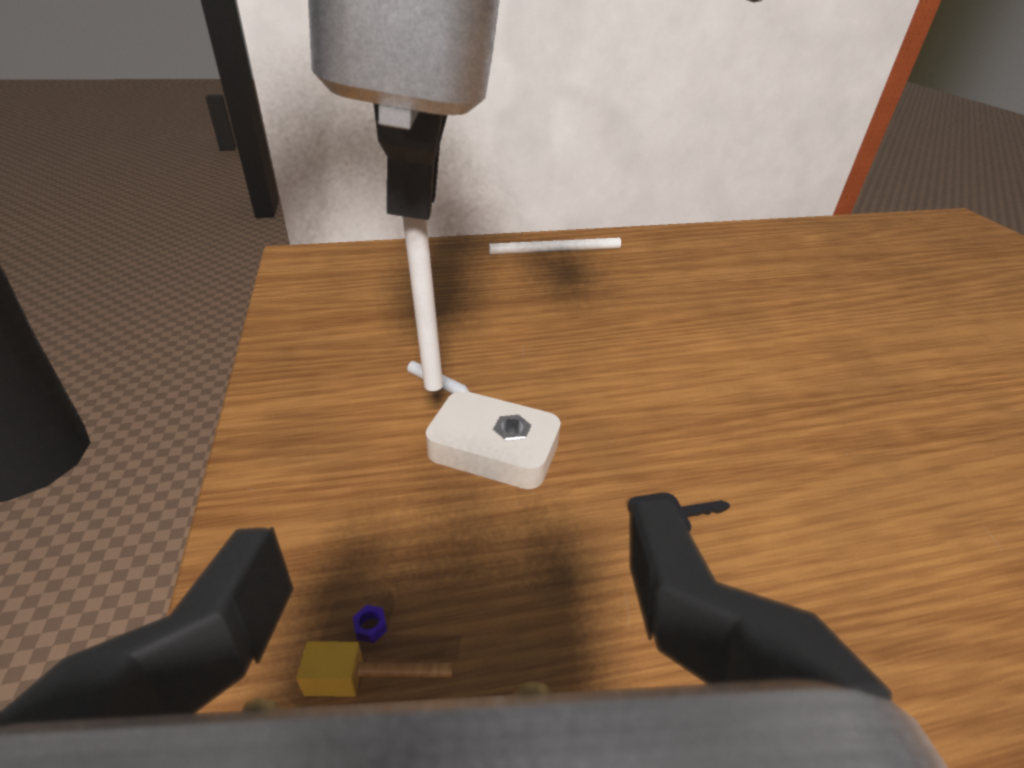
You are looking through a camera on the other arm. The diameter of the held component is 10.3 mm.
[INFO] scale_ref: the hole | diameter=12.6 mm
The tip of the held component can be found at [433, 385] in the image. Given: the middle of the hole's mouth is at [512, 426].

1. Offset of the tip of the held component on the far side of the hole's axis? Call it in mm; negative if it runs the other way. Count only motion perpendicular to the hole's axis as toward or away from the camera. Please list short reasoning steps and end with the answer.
Bottom at [433, 385], hole at [512, 426]
Gap along the axis ≈ 26.8 mm
Pushed straight in, it lands at [435, 421]
Its miss has a component of 5.4 px further from the camera
Scale that way ≈ 1.18 px/mm
Offset = 5.4 / 1.18 = 4.6 mm
=> 4.6
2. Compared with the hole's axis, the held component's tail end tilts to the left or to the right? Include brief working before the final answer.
Bottom at [433, 385]
50 mm back along its center line: [424, 305]
If it were straight, that would be at [428, 305]
The difference has a component of 4.3 px to the left
At about 2.05 px/mm, that's 4.3 / 2.05 = 2.1 mm
Its tail end leans asin(2.1 / 50) = 2° that way, so its bottom points to the right
=> left
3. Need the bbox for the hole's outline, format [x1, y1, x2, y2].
[501, 418, 523, 433]
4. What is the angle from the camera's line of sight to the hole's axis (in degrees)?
47 degrees
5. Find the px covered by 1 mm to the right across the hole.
1.7
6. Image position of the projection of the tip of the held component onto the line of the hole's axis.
[514, 390]
